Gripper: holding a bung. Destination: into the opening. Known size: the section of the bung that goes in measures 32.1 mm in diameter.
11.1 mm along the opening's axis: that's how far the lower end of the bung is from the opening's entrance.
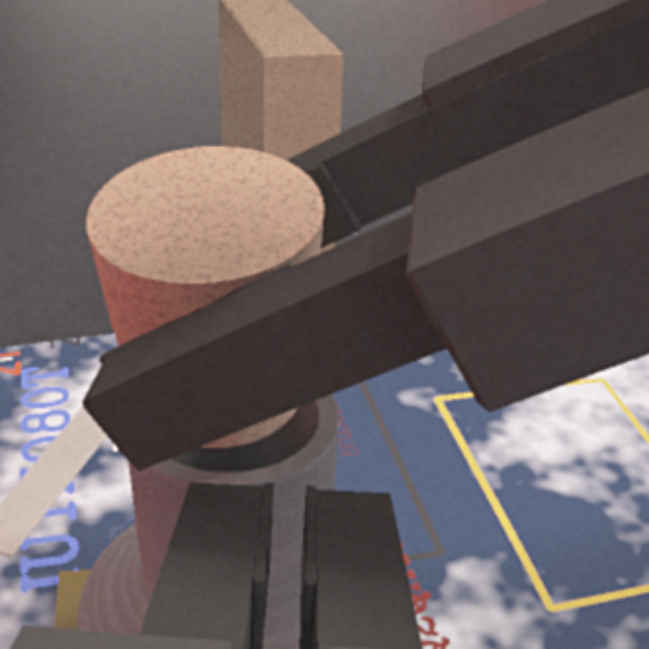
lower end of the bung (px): (219, 382)
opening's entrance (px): (230, 414)
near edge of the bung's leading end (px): (222, 447)
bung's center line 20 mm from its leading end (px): (211, 292)
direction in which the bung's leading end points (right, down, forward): [0.01, 0.63, 0.77]
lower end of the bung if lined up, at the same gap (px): (229, 363)
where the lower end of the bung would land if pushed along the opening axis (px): (221, 434)

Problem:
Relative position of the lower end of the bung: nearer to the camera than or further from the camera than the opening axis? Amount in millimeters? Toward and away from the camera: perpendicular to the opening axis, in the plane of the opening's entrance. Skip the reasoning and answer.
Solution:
5.7 mm nearer

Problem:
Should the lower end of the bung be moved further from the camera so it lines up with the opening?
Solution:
yes

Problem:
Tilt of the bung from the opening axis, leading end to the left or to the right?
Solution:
right

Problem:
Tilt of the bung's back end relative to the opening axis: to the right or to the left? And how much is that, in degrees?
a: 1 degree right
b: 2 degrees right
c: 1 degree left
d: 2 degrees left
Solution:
d

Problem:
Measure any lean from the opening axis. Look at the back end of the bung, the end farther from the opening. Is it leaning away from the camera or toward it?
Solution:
Toward it

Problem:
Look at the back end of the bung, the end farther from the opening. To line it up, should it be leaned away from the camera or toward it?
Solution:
Away
